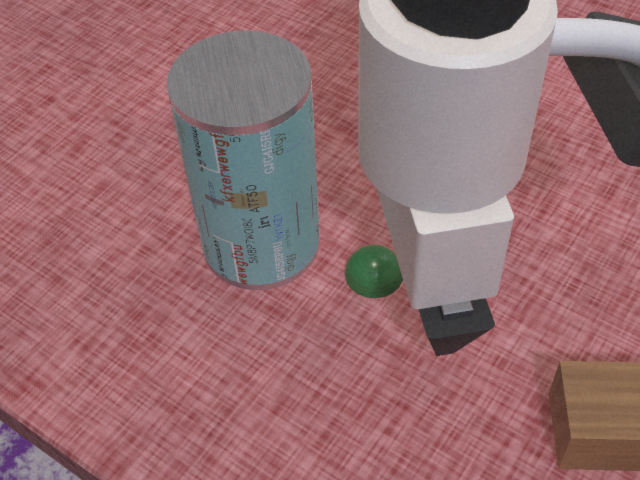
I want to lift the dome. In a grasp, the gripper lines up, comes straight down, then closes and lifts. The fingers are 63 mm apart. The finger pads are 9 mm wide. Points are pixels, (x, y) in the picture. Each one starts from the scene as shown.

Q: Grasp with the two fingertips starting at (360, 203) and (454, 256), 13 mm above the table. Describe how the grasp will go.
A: The fingers miss it, and close on air.

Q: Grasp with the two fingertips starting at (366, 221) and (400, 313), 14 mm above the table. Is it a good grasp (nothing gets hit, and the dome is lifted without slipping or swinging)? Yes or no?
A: No

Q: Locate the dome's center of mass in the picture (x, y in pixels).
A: (374, 267)
